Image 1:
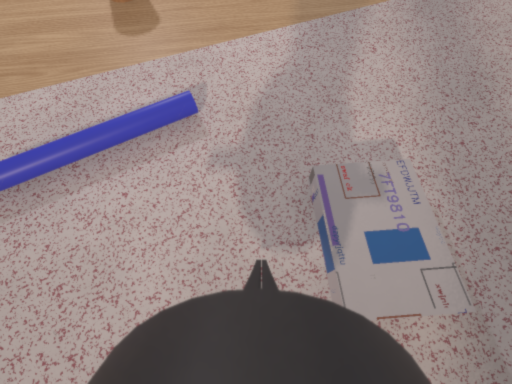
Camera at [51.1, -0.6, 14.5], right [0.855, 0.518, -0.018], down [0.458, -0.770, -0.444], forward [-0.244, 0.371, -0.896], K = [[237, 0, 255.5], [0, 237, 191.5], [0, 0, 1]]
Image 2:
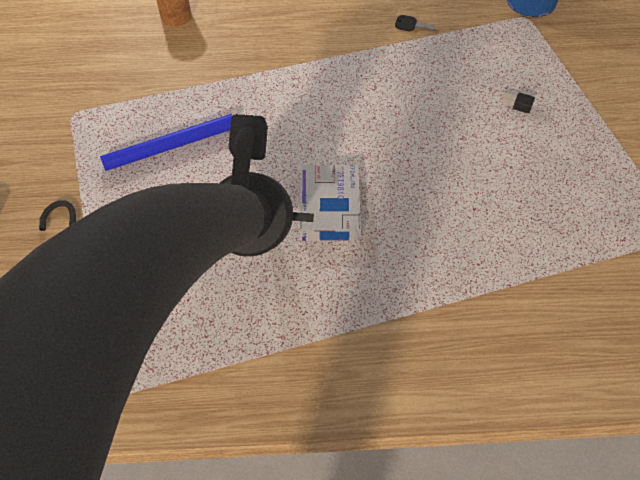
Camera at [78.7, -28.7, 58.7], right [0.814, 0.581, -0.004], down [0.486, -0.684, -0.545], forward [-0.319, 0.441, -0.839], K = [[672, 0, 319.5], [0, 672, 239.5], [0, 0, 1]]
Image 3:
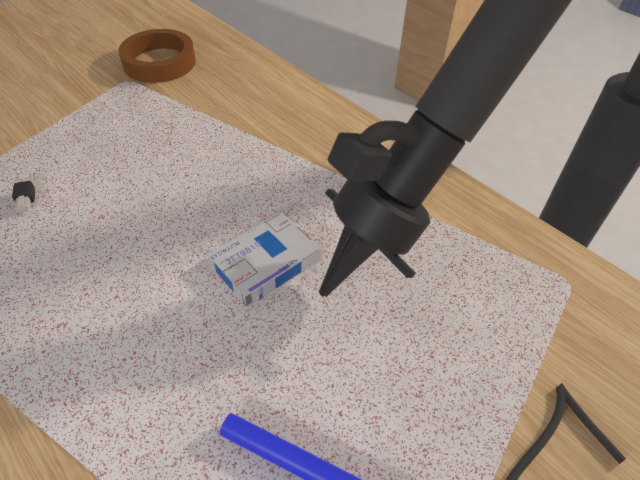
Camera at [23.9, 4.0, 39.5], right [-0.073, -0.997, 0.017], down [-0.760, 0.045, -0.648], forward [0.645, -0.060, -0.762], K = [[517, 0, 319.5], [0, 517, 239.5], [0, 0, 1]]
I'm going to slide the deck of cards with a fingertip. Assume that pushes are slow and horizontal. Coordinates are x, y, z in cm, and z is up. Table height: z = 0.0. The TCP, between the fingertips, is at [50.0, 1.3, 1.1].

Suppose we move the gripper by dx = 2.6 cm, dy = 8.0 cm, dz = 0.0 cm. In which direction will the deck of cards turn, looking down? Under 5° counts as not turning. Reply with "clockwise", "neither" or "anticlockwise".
clockwise
